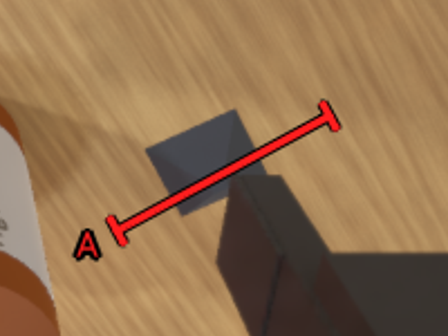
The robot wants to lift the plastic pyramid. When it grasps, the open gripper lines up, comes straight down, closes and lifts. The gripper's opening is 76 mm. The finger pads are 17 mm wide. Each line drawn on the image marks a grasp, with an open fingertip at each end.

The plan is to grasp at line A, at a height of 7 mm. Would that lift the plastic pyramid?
No.
